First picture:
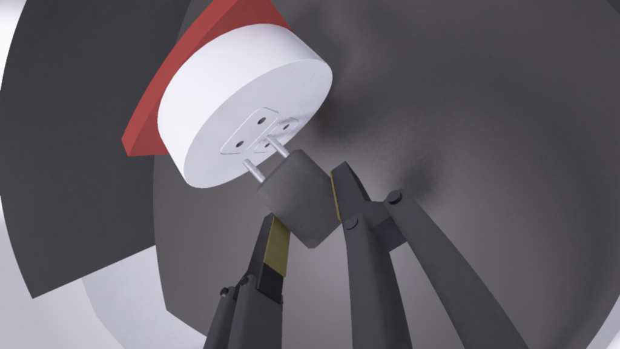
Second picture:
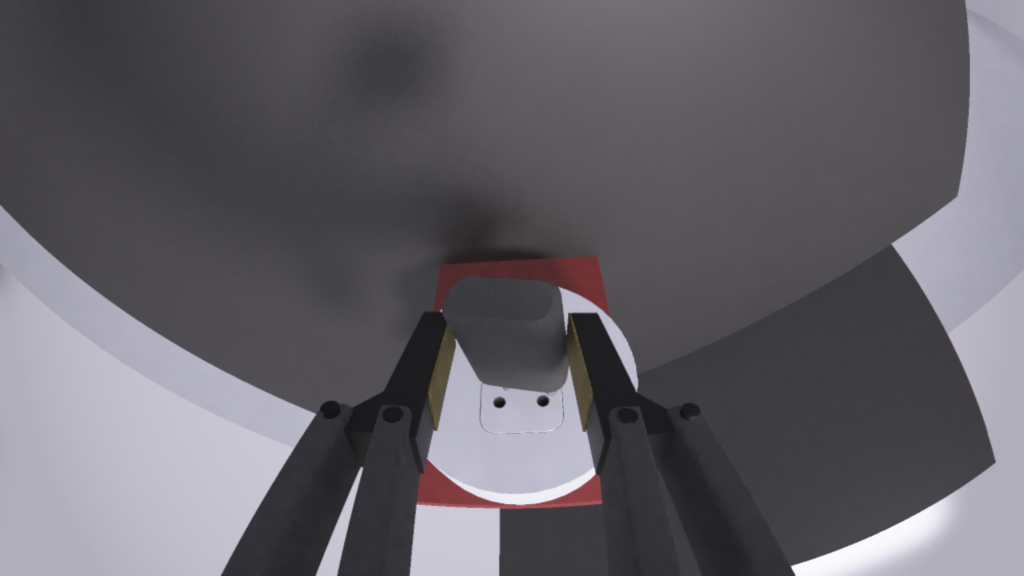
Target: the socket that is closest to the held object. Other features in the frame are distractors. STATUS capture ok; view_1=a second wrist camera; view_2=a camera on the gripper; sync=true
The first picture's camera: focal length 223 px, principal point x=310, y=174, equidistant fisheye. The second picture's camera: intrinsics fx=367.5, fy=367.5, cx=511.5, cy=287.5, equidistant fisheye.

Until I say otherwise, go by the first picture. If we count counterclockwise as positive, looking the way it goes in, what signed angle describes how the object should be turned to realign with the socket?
13.1°

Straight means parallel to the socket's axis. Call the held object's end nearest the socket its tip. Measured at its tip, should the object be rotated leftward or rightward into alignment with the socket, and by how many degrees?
Rightward, 5.5°

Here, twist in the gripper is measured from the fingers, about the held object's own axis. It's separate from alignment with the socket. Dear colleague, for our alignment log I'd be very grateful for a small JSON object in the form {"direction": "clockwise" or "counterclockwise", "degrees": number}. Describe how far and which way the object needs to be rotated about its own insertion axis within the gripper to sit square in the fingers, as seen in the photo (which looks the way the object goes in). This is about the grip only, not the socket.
{"direction": "counterclockwise", "degrees": 13.0}

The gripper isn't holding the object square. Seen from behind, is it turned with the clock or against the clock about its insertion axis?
It's turned with the clock.

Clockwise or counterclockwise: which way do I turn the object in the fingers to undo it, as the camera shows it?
counterclockwise

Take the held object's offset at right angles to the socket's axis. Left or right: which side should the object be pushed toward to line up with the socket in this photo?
right

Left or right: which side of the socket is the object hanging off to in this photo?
left

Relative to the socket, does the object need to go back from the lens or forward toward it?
Forward toward the lens, 3.3 mm.

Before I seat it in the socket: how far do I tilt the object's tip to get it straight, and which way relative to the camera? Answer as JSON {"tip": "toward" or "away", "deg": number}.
{"tip": "toward", "deg": 1.7}

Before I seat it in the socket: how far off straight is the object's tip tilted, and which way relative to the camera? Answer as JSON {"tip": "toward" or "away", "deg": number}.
{"tip": "away", "deg": 1.7}

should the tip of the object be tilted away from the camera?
no
